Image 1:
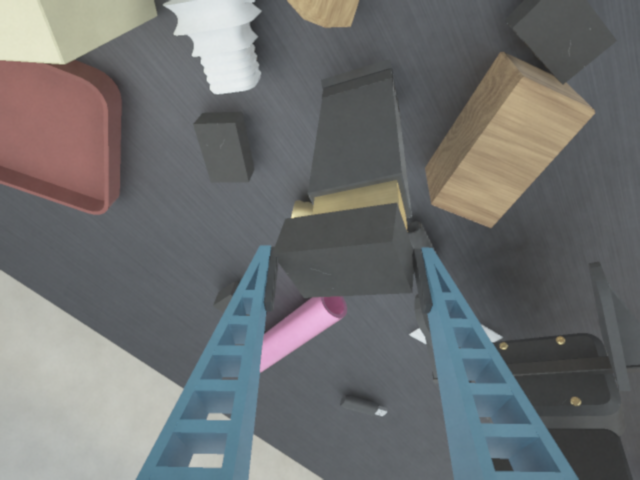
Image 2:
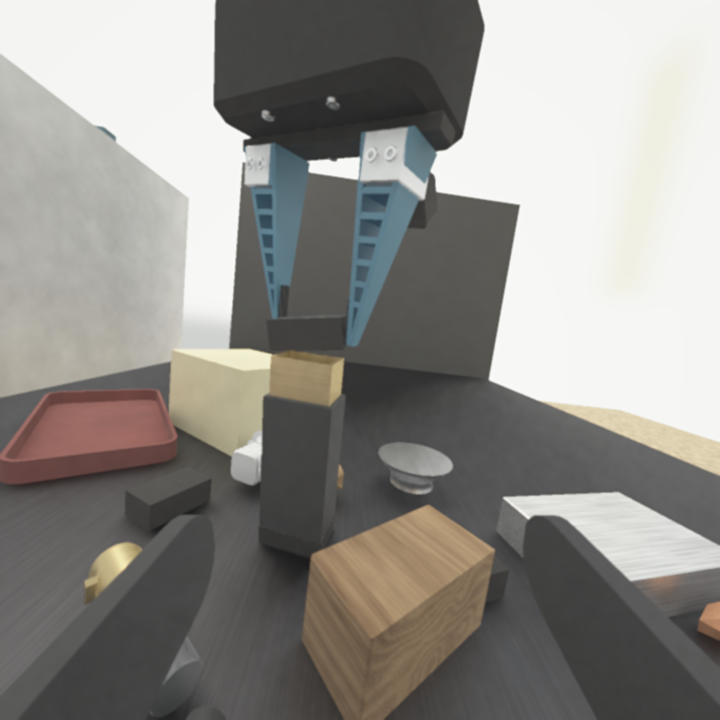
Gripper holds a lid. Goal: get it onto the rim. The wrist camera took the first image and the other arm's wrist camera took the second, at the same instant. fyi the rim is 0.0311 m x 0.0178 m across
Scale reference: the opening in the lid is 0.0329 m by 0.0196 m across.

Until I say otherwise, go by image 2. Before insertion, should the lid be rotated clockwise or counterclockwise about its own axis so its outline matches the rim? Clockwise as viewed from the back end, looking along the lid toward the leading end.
clockwise
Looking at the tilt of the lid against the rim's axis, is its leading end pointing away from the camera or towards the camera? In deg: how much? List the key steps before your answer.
If it were straight, the lid would be seen about 79° from end-on
It's seen about 82° from end-on
Its back end leans 82 - 79 = 3° away from the camera, so its leading end points towards the camera
Final answer: towards, 3°
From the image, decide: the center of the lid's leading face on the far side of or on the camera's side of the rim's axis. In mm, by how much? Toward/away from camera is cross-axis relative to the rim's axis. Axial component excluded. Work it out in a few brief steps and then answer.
Image 2: leading end at (313,346), rim at (308,357)
Image 1: leading end at (350,236), rim at (360,244)
Let g be the gap along the axis, d the offset away from image 2's camera, and s the offset to the right in image 2
s ≈ 2.2 mm
In image 2 it looks 5.5 mm out along the axis: 0.97 g + 0.22 d = 5.5
In image 1 it looks -2.7 mm out along the axis: 0.73 g - 0.54 d - 0.41 s = -2.7
Solving: g = 3.8 mm, d = 8.4 mm
Final answer: far side, 8.4 mm
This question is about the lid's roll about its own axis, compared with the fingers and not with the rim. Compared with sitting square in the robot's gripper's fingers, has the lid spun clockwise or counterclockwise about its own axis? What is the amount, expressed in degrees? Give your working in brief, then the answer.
Across its leading end, its midline runs from (280,347) to (348,346)
Square in the fingers, that would run from (288,345) to (342,348)
So it's rolled about 23° counterclockwise
Final answer: counterclockwise, 23°
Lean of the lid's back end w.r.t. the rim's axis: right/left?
left
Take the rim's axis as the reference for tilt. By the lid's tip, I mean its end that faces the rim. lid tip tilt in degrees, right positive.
8
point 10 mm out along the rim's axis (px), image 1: (360,266)
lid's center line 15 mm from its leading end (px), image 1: (342,272)
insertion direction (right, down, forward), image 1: [0.07, -0.74, 0.67]
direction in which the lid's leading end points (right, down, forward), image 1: [0.21, -0.76, 0.62]
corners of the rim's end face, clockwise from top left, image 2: (270,355), (288,349), (343,358), (332,365)
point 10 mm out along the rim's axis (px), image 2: (309,337)
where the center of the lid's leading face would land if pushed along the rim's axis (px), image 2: (313,353)
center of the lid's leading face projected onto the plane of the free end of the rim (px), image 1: (350,228)
